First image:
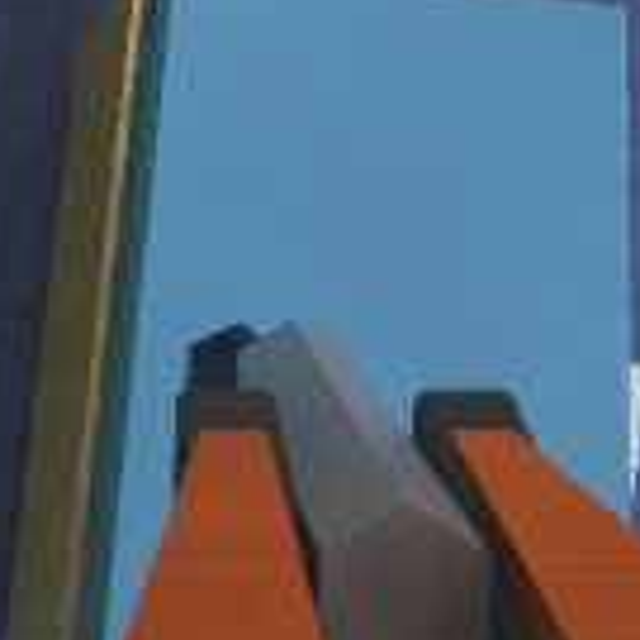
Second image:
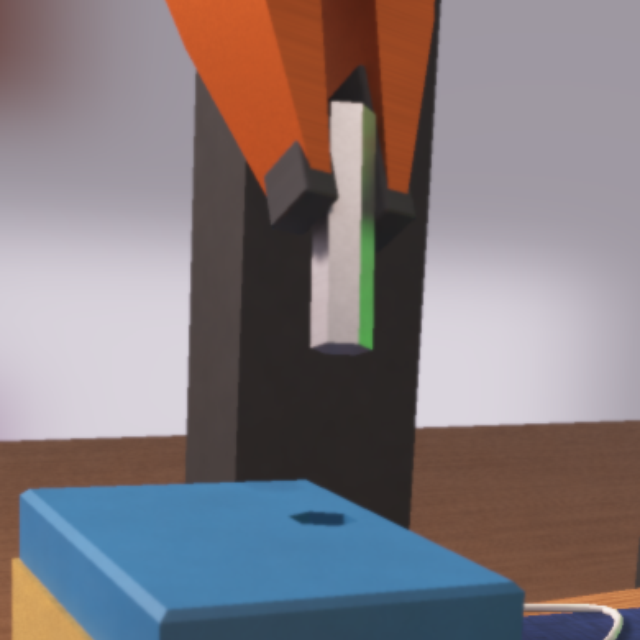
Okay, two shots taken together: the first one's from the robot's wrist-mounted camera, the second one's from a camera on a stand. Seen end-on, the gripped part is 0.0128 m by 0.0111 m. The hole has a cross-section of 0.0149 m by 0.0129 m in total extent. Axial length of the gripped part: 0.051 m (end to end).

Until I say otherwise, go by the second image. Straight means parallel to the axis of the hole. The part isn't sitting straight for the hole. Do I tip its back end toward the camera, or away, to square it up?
Toward

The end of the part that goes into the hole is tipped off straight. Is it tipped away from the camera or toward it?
toward

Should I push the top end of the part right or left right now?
Right

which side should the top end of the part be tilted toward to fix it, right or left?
right

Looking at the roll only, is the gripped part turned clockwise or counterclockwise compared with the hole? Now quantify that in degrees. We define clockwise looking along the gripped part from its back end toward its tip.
Counterclockwise, 8°

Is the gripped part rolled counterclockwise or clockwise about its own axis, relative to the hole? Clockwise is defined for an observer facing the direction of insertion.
Counterclockwise

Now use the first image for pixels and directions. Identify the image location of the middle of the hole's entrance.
[236, 383]

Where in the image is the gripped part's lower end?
[293, 383]

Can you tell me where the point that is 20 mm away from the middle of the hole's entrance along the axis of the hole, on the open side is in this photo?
[278, 380]

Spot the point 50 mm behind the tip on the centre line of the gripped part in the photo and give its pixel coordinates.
[402, 598]

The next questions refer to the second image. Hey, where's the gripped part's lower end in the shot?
[341, 348]

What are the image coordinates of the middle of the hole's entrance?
[323, 518]

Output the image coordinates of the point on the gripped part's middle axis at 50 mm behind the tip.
[345, 117]

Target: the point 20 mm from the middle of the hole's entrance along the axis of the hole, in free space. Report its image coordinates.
[327, 425]

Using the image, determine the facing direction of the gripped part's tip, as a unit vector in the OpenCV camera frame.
[0.00, 0.99, -0.10]

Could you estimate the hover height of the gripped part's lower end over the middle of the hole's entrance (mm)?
36.0 mm

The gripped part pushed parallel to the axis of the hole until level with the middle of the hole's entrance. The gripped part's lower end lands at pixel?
[333, 517]

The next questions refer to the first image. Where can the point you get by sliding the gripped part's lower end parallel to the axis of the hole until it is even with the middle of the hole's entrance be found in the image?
[214, 387]
